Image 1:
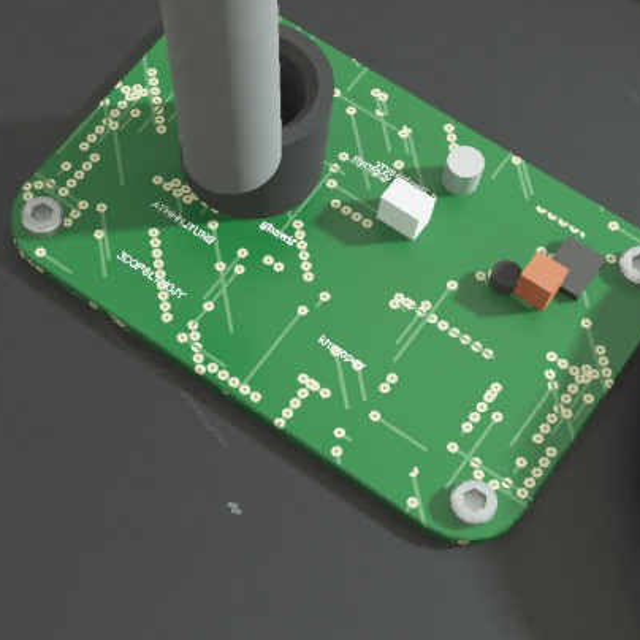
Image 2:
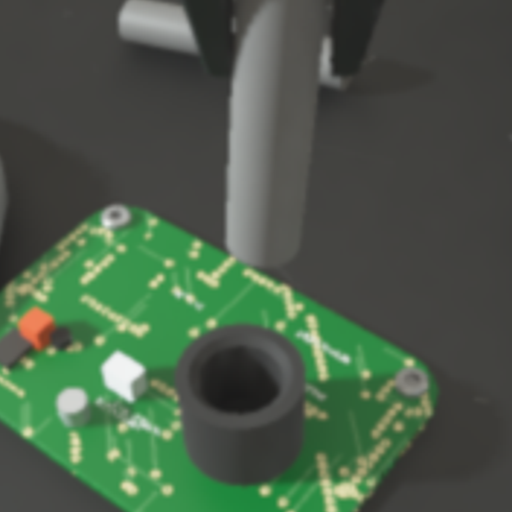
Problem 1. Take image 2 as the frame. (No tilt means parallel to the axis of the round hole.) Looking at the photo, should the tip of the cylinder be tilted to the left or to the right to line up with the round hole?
To the right.
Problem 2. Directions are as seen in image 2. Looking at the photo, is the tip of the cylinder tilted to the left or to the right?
To the left.
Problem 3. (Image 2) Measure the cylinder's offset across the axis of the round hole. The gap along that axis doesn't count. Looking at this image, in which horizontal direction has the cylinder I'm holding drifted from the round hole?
To the right.
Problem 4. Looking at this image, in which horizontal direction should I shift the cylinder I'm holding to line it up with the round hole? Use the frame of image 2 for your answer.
To the left.
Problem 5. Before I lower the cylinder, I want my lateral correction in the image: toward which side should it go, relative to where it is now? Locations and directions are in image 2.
The left.
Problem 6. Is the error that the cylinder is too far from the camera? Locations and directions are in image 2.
Yes
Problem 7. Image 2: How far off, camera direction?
16.6 mm too far from the camera.
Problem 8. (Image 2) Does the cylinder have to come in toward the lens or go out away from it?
in
